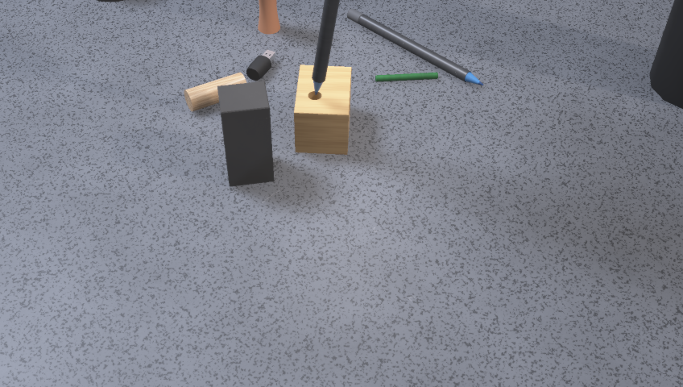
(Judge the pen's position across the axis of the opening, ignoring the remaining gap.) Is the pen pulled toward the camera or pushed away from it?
pulled
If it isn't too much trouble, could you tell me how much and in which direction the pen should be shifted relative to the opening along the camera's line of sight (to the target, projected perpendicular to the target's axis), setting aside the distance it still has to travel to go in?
5 mm away from the camera
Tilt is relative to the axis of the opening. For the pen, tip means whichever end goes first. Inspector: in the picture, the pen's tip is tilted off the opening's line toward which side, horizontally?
Left
